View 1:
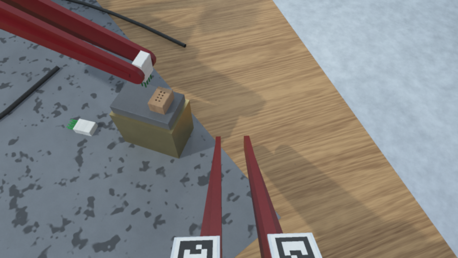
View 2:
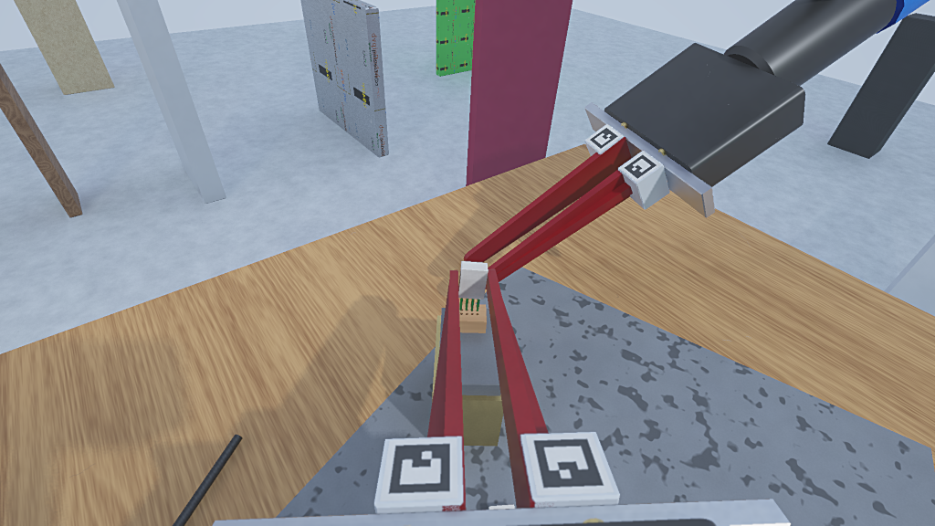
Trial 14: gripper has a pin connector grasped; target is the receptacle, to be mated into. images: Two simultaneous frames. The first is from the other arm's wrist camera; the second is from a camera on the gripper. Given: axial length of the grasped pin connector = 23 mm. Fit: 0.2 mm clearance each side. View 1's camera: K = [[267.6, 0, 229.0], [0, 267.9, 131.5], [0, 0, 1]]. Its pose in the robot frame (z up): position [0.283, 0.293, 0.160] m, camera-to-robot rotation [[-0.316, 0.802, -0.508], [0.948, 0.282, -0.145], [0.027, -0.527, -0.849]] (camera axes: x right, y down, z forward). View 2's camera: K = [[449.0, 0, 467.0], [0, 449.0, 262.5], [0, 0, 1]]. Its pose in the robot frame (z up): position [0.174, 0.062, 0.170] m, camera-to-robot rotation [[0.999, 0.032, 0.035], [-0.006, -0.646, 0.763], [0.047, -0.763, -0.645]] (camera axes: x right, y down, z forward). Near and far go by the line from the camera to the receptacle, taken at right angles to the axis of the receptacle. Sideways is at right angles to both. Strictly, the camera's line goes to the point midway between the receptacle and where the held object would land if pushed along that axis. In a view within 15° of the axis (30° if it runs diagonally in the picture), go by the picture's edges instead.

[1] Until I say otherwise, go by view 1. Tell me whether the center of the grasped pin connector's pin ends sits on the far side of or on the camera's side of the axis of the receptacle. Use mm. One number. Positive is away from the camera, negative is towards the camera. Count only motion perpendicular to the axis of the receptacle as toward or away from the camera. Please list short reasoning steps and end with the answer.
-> View 1: bottom at [146, 82], receptacle at [160, 96]
View 2: bottom at [468, 308], receptacle at [469, 311]
Let g be the gap along the axis, d the offset away from view 1's camera, and s the offset to the right in view 1
s ≈ -5.6 mm
In view 1 it looks 11.3 mm out along the axis: 0.66 g + 0.75 d + 0.02 s = 11.3
In view 2 it looks 1.6 mm out along the axis: 0.69 g - 0.5 d + 0.52 s = 1.6
Solving: g = 10.7 mm, d = 5.8 mm
So: 5.8

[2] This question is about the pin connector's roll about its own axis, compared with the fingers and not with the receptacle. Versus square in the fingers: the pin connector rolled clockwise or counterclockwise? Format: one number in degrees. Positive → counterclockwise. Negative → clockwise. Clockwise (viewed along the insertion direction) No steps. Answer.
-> -1

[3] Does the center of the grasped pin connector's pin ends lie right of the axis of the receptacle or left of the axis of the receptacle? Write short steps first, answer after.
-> Bottom at [146, 82], receptacle at [160, 96]
Gap along the axis ≈ 10.8 mm
Pushed straight in, it lands at [150, 92]
Its miss has a component of 8.2 px left
Scale that way ≈ 1.46 px/mm
Offset = 8.2 / 1.46 = 5.6 mm
So: Left

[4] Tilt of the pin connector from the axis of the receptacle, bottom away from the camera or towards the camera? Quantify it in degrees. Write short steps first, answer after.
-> If it were straight, the pin connector would be seen about 44° from end-on
It's seen about 37° from end-on
Its upper end leans 44 - 37 = 7° towards the camera, so its bottom points away from the camera
So: 7 degrees away
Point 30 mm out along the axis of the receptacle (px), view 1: [150, 64]
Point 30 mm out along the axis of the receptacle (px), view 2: [472, 264]
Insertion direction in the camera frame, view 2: [-0.05, 0.76, 0.65]
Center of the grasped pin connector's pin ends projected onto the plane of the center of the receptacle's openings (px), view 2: [467, 324]

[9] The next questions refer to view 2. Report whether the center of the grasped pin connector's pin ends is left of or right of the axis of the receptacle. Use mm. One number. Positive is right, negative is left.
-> -0.3

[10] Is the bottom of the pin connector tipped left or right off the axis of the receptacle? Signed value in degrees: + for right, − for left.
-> -3

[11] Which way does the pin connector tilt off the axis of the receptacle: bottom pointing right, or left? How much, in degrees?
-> 3 degrees left
